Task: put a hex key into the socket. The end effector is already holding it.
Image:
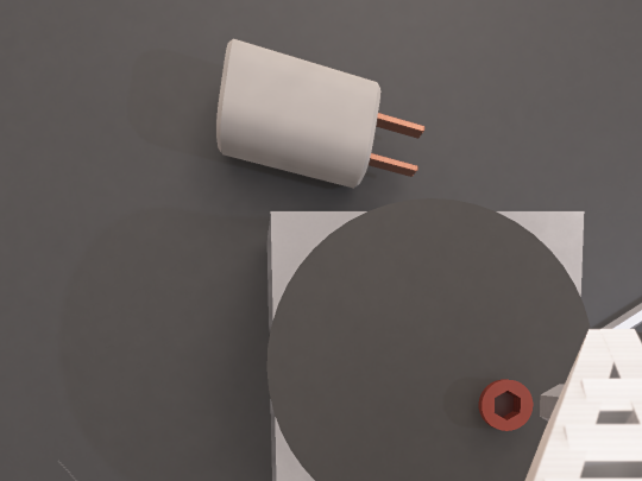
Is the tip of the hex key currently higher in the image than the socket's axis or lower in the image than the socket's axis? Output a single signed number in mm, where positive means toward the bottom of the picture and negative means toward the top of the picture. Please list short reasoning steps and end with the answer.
Leading end at x=557, y=405, socket at x=507, y=405
Gap along the axis ≈ 52.5 mm
Pushed straight in, it lands at x=497, y=396
Its miss has a component of 9.3 px toward the top of the picture
Scale that way ≈ 3.97 px/mm
Offset = 9.3 / 3.97 = 2.3 mm
Answer: -2.3
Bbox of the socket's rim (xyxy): [494, 391, 520, 419]
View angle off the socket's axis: 12°
